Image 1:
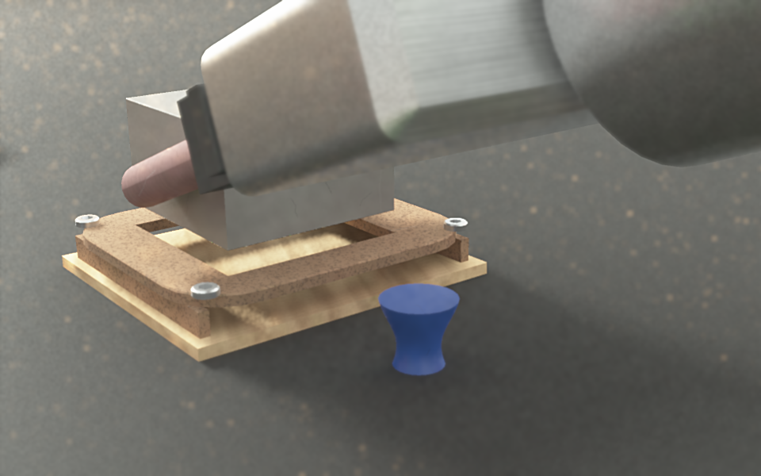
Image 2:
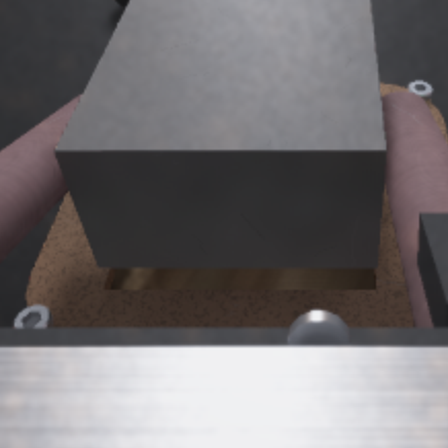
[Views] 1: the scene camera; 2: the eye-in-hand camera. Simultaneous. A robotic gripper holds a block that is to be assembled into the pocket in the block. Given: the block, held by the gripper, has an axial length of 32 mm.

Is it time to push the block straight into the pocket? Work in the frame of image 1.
Yes. It's lined up and straight, so push it straight in.
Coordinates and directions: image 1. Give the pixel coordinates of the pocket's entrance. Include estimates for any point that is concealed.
(263, 228)
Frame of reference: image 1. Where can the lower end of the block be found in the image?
(262, 206)
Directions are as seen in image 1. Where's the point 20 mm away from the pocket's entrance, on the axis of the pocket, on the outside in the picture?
(259, 162)
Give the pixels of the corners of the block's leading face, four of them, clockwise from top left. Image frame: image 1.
(135, 203), (290, 172), (394, 210), (227, 251)
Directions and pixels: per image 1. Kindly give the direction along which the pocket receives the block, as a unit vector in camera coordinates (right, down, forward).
[0.01, 0.95, 0.33]
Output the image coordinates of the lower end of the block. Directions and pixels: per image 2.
(251, 169)
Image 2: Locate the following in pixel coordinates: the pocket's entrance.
(252, 189)
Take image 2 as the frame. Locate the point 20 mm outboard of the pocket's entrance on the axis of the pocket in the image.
(245, 125)
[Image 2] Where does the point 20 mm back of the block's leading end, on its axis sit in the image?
(244, 101)
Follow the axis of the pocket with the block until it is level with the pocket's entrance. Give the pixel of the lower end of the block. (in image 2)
(253, 189)
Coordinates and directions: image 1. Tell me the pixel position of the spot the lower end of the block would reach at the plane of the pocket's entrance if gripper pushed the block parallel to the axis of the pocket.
(263, 228)
